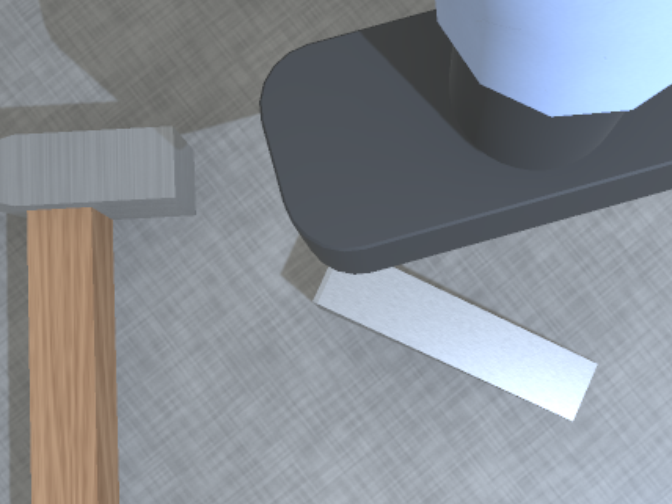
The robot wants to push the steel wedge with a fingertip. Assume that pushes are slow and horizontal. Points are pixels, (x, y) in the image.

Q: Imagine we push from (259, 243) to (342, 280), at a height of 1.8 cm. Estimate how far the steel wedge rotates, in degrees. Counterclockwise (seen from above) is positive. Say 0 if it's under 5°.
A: 0
